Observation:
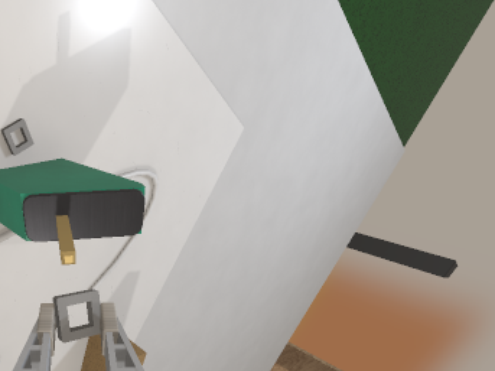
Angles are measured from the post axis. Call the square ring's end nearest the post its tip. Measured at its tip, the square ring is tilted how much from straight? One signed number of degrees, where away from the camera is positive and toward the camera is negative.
+22.8°
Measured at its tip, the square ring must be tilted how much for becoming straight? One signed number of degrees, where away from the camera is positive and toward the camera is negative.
-22.8°
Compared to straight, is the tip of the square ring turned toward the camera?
No
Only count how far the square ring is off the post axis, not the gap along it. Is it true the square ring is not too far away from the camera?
No
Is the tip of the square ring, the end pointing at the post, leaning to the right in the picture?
No
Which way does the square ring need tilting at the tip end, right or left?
Right
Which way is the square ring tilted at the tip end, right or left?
Left
